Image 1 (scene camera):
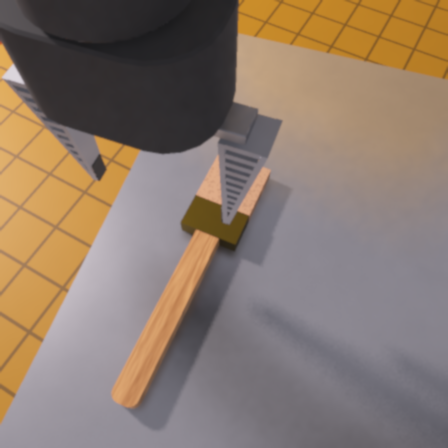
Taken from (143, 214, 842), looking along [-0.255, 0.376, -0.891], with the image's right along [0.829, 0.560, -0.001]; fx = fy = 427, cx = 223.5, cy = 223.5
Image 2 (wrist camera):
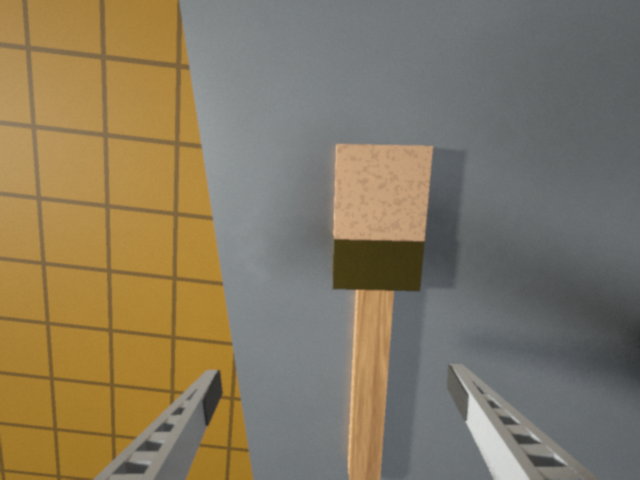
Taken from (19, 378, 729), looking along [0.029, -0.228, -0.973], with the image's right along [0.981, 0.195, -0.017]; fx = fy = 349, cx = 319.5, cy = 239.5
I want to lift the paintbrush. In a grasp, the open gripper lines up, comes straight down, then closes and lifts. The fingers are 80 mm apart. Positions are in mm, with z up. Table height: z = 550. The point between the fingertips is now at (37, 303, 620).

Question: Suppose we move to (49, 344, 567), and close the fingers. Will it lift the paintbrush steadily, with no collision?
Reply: No.
